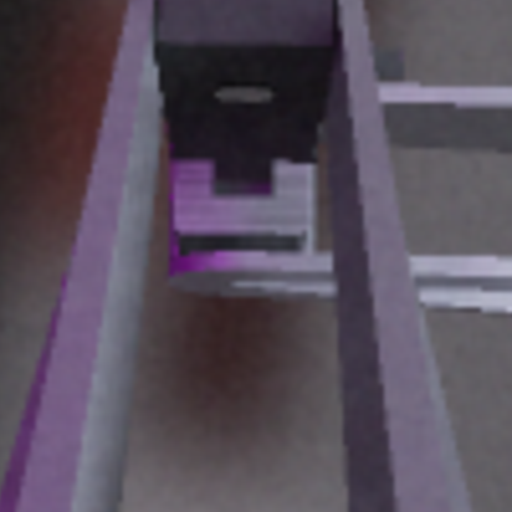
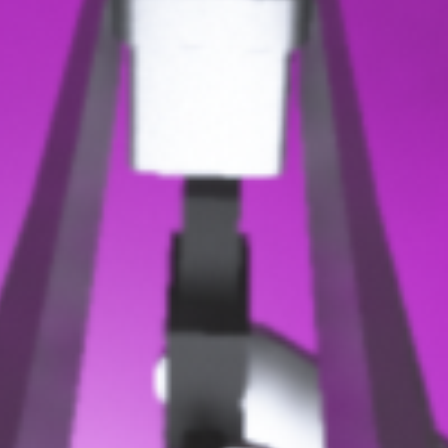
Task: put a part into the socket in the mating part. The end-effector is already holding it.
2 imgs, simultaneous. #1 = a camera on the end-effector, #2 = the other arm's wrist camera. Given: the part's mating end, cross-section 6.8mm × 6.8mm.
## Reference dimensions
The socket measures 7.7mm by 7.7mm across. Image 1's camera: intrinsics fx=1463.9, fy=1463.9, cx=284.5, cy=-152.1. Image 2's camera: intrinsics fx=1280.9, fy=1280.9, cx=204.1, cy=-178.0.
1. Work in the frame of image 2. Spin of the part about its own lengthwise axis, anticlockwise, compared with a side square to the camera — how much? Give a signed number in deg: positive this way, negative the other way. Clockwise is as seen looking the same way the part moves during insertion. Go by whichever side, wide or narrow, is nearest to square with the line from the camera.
0
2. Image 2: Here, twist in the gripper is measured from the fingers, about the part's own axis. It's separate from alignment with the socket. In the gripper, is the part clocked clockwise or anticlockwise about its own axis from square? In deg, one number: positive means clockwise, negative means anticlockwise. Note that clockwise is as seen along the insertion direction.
0
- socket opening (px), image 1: [242, 166]
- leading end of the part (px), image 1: [243, 154]
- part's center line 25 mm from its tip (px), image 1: [244, 92]
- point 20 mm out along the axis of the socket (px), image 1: [242, 121]
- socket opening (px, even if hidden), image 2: [207, 121]
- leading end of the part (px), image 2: [212, 178]
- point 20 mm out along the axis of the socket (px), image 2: [203, 254]
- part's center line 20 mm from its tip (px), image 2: [207, 305]
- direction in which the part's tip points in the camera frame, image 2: [0.02, -0.90, -0.44]
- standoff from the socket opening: 0.82 cm
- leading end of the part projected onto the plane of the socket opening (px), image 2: [214, 121]
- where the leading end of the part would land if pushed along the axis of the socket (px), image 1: [243, 171]
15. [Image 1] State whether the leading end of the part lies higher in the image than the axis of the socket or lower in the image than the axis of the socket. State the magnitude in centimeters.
0.07 cm lower
